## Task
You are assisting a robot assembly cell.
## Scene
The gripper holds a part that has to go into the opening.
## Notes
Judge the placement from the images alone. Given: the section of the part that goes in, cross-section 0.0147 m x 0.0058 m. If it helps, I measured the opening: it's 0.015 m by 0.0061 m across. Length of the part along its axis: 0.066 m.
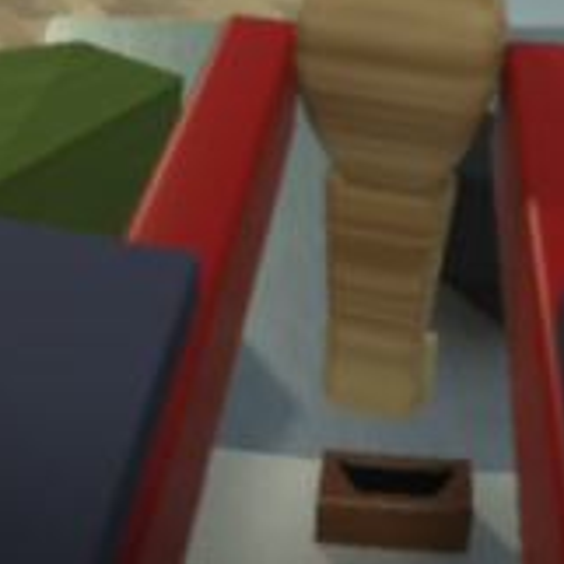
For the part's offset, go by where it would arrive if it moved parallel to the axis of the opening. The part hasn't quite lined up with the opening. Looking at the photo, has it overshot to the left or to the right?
It has overshot to the left.
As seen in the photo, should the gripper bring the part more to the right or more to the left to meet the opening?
It should bring it more to the right.
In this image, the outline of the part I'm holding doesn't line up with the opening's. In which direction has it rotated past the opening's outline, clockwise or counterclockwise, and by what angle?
Clockwise, 10°.
